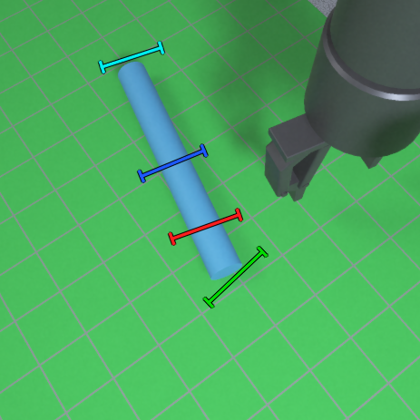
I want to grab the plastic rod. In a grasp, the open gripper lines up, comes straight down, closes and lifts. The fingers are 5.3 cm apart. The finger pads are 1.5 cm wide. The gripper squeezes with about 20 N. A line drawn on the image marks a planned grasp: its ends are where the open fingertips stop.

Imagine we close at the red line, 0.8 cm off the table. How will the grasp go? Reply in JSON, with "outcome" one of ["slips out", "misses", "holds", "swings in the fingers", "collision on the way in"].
{"outcome": "holds"}
